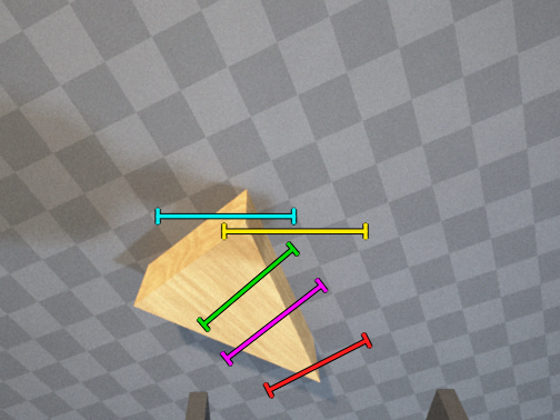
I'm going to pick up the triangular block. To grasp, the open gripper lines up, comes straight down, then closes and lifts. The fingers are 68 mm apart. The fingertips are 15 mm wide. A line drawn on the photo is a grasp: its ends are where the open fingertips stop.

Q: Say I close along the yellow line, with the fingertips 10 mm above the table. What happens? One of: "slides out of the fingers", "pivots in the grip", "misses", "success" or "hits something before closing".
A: hits something before closing
